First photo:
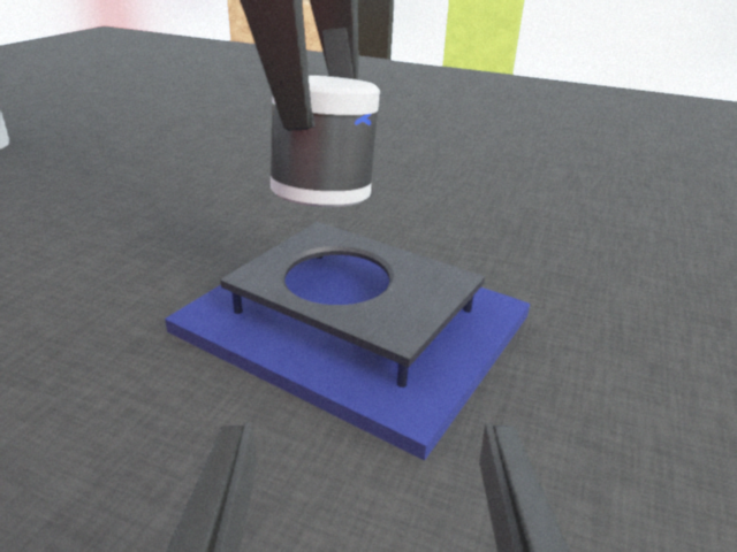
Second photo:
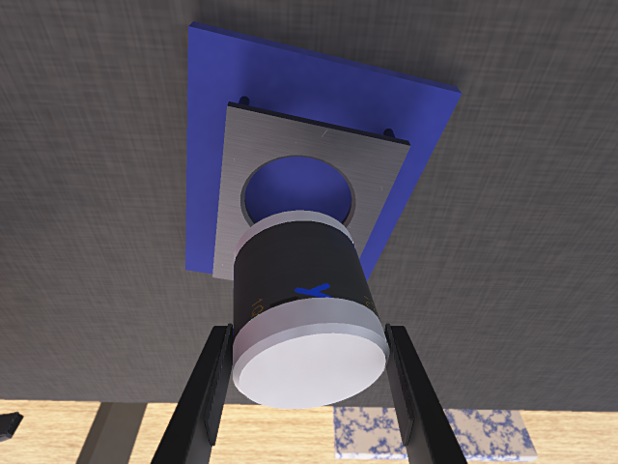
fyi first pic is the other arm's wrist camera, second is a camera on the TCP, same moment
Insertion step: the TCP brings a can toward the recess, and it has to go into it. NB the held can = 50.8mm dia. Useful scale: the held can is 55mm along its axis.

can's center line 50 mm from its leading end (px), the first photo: x=326, y=92
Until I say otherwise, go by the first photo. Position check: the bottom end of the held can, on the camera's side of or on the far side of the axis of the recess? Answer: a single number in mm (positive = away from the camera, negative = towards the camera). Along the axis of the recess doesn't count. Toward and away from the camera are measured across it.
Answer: 3
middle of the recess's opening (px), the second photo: x=298, y=206
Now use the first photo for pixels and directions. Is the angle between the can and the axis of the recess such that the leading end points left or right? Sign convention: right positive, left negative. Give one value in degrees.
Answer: -3
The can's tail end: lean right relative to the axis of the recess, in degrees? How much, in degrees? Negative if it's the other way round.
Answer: 3
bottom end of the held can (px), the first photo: x=320, y=193
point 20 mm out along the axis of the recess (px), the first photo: x=337, y=241
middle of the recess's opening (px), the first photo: x=337, y=273
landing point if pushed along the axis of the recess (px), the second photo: x=296, y=191
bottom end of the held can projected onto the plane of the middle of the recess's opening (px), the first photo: x=321, y=270
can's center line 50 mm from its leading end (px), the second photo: x=311, y=361
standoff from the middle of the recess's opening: 46 mm
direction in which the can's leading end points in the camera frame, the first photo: [-0.08, 0.91, 0.40]
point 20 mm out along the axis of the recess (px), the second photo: x=297, y=230
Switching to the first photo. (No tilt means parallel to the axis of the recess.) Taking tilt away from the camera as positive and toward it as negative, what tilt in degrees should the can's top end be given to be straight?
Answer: -7°
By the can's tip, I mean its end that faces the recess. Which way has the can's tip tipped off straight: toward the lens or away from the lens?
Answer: Toward the lens, by 7°.
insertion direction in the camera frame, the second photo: [0.00, -0.66, 0.75]
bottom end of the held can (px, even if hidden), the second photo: x=294, y=254
